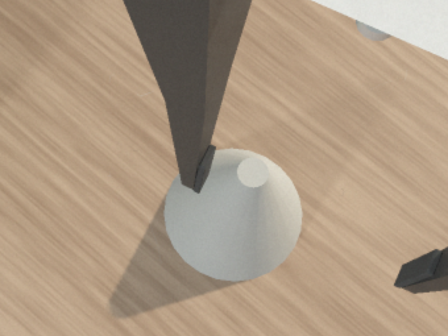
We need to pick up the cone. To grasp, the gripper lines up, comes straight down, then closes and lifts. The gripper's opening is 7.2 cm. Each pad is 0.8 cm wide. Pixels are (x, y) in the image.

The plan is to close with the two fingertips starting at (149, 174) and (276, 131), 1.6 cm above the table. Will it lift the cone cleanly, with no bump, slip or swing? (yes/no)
no
